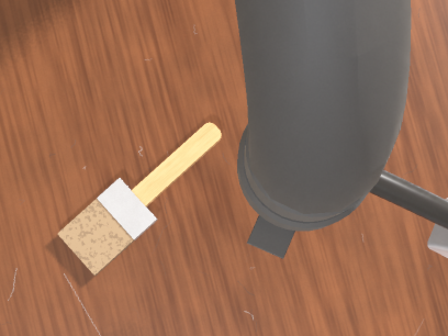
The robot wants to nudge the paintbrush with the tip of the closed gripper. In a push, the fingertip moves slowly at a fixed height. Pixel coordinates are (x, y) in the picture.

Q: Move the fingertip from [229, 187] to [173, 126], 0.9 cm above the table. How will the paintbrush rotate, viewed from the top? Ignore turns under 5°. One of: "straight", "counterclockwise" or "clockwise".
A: counterclockwise
